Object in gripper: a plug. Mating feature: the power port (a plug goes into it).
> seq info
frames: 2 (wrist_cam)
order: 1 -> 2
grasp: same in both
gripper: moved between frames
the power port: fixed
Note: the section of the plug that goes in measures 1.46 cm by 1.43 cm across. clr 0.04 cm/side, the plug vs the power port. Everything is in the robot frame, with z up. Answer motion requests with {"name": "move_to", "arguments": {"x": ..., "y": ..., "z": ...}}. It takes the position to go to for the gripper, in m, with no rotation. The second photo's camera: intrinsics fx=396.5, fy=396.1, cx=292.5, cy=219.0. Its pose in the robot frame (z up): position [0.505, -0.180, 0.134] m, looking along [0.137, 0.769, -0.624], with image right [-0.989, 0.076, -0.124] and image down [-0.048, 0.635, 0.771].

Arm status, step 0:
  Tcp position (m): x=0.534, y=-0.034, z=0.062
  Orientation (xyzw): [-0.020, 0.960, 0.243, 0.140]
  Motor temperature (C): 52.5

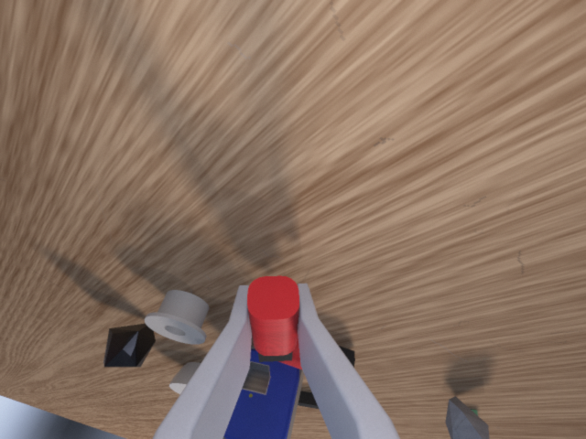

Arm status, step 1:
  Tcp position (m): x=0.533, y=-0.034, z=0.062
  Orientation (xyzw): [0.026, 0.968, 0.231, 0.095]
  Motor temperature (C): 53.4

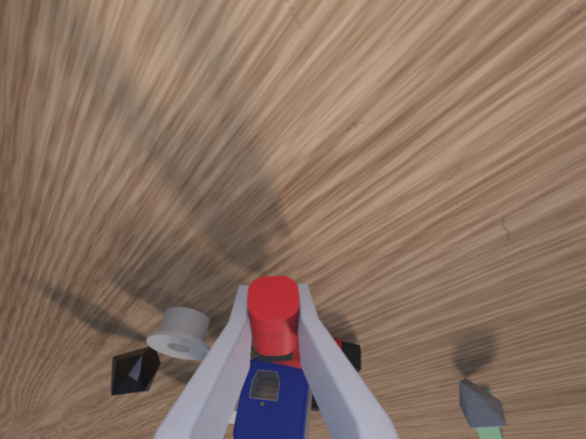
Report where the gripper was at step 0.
x=0.534, y=-0.034, z=0.062

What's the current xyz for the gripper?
x=0.533, y=-0.034, z=0.062
